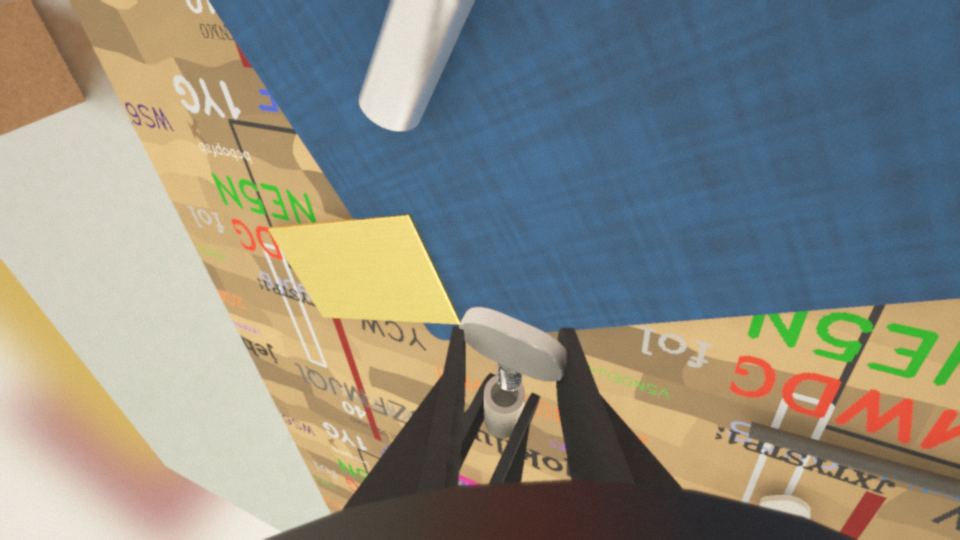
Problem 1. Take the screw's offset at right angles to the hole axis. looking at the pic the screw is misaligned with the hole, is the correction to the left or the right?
to the left
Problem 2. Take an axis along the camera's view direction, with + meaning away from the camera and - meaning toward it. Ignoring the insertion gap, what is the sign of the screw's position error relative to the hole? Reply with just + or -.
+
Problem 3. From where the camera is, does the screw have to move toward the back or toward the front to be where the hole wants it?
front
